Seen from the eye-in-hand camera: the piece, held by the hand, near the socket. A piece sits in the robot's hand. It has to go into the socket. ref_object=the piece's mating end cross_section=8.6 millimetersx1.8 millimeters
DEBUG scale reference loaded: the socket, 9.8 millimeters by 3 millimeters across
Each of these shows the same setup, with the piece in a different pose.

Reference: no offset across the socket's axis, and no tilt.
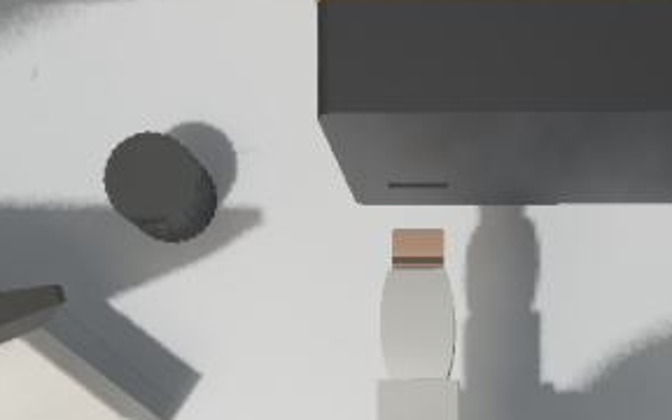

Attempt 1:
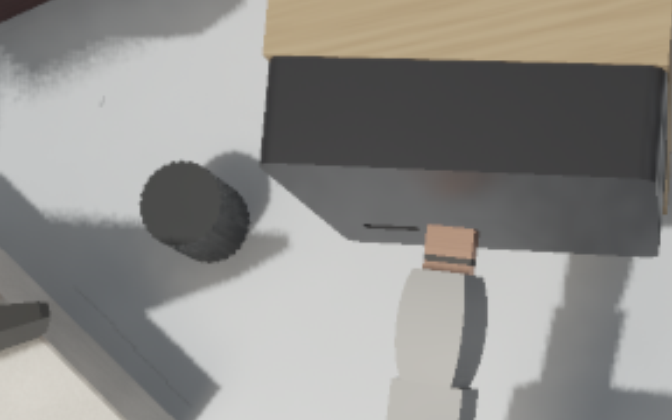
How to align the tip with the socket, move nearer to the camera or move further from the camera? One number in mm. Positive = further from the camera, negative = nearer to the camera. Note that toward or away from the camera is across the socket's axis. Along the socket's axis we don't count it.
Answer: 18.6
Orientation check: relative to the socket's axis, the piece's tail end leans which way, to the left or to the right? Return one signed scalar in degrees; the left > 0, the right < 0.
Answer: 1
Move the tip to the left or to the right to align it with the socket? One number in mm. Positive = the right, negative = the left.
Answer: -10.1
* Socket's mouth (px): (392, 227)

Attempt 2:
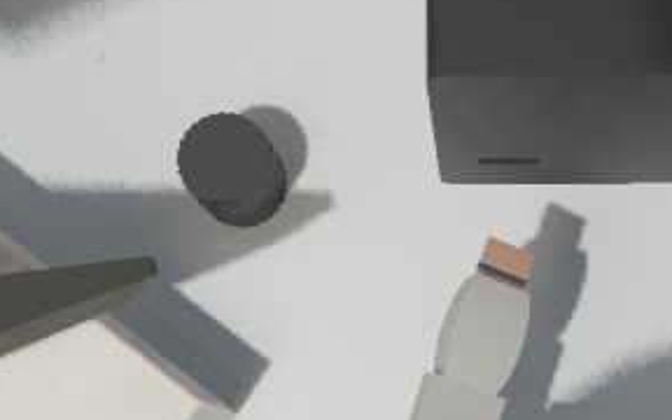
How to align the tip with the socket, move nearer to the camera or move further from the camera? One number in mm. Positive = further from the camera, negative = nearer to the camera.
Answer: -6.4
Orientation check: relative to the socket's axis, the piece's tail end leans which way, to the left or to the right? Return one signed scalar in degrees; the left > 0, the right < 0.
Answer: 18
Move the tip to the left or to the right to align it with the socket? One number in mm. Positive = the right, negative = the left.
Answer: -0.2
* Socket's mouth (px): (509, 161)

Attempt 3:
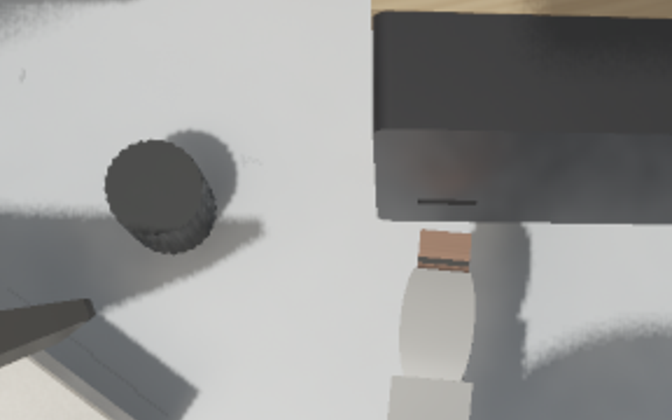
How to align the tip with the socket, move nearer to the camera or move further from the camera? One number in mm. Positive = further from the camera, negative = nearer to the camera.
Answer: -3.3
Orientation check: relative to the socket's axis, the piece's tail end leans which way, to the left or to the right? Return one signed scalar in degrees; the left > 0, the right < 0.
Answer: 6
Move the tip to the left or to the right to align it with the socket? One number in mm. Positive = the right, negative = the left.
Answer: 0.2
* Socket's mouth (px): (447, 202)

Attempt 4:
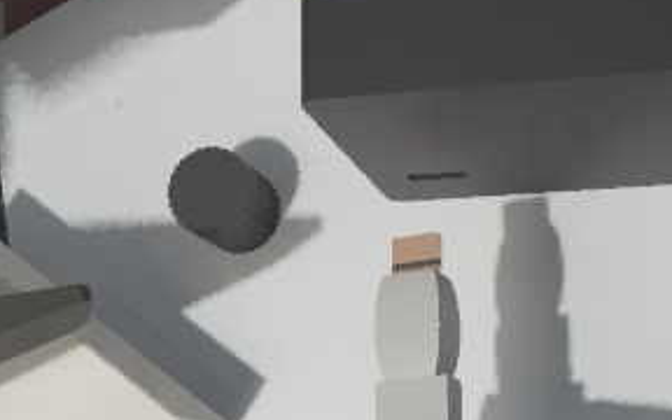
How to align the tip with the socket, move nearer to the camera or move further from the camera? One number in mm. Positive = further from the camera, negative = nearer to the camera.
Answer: -4.5
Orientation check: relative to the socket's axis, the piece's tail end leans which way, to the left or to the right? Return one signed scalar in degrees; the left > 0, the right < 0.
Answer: 0
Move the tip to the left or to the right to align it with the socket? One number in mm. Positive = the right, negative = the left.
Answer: 3.6
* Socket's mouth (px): (437, 176)

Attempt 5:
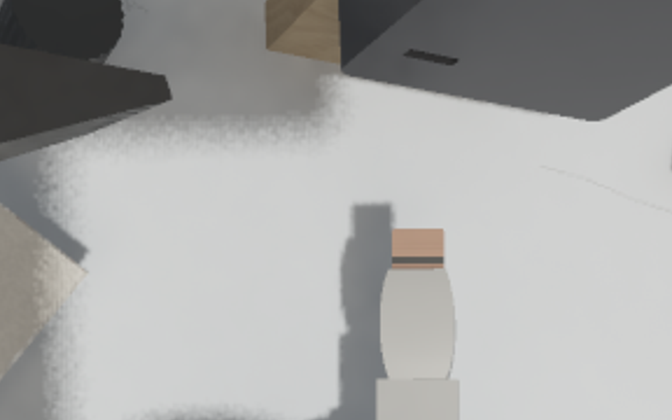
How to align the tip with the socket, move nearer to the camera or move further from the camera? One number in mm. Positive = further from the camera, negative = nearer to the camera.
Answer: 1.9
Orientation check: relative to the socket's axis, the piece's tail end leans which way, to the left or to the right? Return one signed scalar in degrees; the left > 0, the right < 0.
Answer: 3
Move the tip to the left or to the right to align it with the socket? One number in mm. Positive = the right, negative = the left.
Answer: 3.6
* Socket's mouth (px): (431, 57)

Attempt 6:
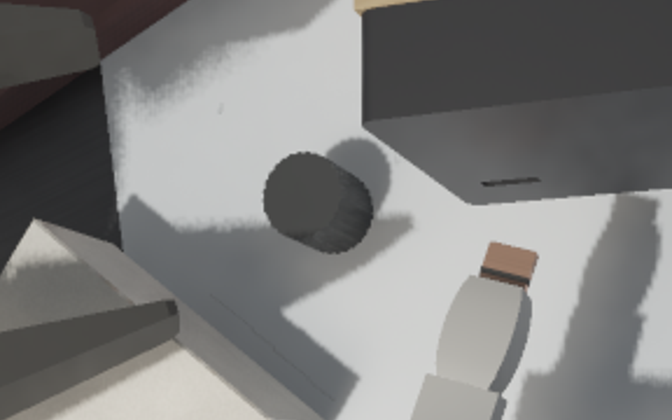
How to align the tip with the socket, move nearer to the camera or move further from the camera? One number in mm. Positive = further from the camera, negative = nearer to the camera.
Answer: -2.2
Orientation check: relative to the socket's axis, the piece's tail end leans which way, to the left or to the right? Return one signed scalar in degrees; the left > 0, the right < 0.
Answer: 19
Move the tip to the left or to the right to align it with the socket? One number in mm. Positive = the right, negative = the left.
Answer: -0.6
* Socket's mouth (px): (510, 182)

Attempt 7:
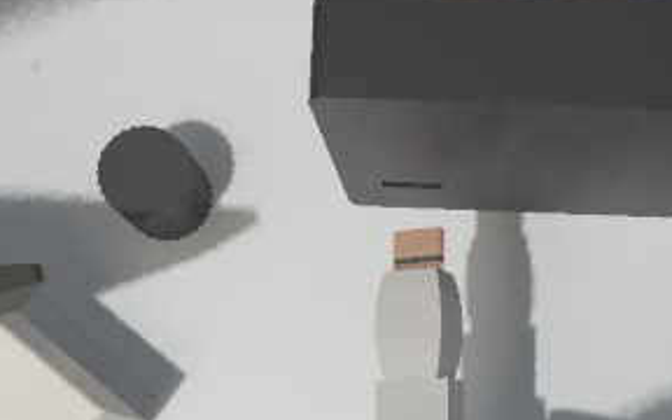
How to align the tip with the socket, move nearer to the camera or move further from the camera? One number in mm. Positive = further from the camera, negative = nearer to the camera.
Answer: -3.2
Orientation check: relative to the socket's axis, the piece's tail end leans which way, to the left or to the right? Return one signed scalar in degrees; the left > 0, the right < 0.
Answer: -3
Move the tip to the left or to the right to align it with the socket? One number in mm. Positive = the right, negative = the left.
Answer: -1.4
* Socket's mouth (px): (412, 185)
